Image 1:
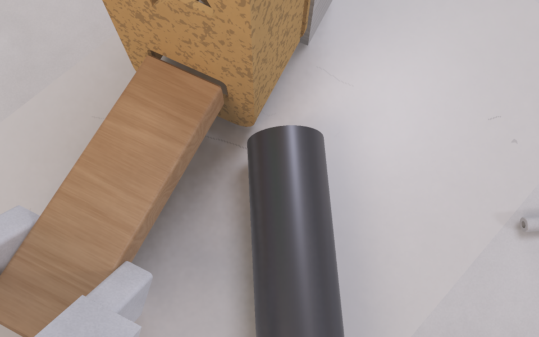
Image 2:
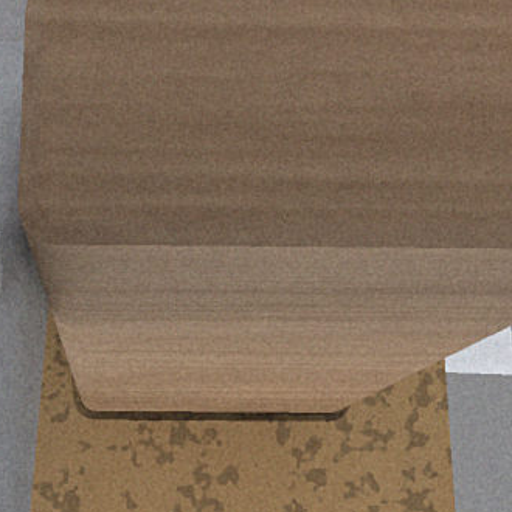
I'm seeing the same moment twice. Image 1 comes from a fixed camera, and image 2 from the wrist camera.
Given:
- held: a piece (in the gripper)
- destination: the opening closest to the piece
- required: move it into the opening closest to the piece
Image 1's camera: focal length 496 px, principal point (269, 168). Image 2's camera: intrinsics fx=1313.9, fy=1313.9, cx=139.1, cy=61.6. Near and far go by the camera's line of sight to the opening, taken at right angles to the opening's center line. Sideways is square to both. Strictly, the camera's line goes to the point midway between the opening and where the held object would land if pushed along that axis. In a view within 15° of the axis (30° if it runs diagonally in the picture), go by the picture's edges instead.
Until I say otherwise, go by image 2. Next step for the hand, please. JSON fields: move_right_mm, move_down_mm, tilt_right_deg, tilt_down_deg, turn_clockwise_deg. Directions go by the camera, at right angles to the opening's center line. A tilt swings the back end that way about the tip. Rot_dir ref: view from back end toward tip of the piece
{"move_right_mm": -0.1, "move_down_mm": -0.1, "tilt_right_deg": 0, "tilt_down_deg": 0, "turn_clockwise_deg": 0}
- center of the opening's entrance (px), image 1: (188, 76)
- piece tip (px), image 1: (187, 78)
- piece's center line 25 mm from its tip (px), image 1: (159, 123)
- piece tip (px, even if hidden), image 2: (212, 354)
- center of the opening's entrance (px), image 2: (211, 355)
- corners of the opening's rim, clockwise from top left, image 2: (81, 297), (340, 299), (345, 414), (78, 412)
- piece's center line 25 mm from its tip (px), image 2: (225, 331)
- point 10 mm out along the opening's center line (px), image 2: (216, 346)
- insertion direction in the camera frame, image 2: [-0.01, 0.33, 0.94]
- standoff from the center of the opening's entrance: 1.1 mm
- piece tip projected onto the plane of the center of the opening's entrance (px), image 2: (211, 355)
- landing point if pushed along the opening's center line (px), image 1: (188, 76)
